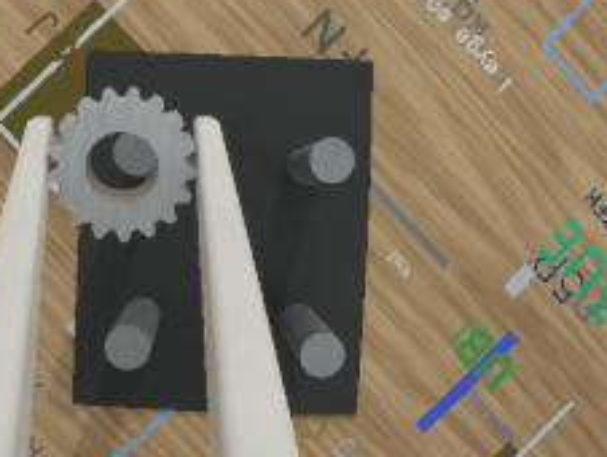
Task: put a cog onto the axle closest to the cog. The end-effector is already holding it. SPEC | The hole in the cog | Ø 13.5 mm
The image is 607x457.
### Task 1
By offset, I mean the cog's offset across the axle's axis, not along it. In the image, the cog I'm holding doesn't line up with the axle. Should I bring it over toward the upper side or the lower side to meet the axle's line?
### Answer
upper

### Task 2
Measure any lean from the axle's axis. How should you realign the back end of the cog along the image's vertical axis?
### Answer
Tilt it up

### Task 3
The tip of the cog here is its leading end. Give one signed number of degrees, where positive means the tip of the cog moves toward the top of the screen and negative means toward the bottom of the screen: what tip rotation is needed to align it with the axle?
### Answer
-12
